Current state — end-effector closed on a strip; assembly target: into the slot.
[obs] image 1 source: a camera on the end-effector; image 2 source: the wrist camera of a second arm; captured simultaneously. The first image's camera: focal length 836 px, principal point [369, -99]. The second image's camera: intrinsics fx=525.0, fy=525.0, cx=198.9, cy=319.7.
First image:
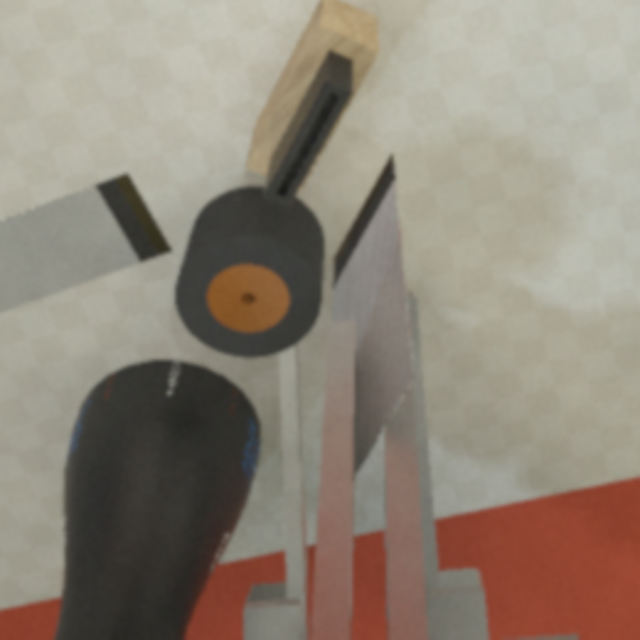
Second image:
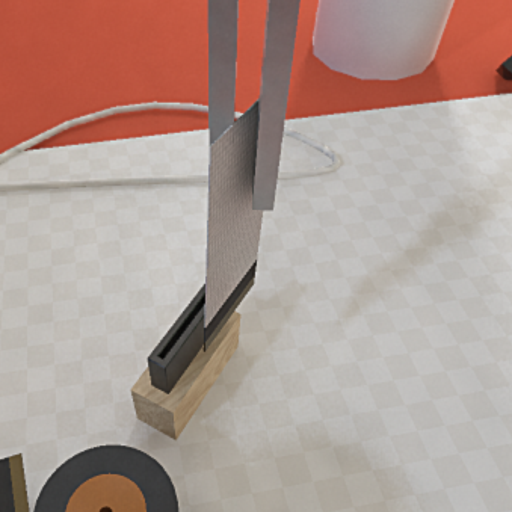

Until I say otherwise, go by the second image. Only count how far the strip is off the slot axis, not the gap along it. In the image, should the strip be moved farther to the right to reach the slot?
No

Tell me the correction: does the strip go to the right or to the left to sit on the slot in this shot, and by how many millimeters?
To the left, 12 millimeters

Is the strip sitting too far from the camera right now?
No

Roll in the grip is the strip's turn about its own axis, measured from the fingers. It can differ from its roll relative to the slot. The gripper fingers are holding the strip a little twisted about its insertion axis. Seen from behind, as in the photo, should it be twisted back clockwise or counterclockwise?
Counterclockwise

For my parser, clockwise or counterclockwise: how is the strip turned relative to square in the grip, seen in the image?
clockwise

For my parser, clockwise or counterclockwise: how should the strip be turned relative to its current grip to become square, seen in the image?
counterclockwise

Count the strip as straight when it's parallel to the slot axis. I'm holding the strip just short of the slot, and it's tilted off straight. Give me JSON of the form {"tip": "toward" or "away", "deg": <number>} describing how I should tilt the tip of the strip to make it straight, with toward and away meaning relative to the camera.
{"tip": "away", "deg": 3}
